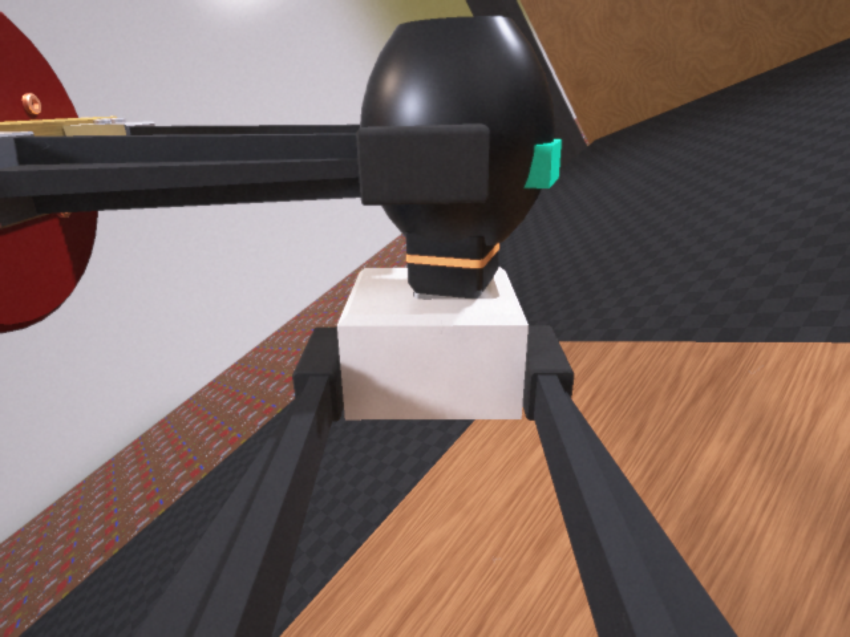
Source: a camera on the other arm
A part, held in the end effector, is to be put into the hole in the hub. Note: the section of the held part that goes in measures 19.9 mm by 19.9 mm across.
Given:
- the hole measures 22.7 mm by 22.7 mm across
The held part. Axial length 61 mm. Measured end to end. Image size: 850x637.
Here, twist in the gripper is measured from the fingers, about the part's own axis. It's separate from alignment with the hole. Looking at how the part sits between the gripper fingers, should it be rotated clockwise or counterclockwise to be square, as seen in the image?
Counterclockwise
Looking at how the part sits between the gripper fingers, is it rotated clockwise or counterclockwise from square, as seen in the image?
Clockwise
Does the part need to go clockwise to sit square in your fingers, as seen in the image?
No
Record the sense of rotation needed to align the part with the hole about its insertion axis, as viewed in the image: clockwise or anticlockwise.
anticlockwise
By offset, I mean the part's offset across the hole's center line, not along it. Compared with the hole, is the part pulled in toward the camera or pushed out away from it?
Pulled in
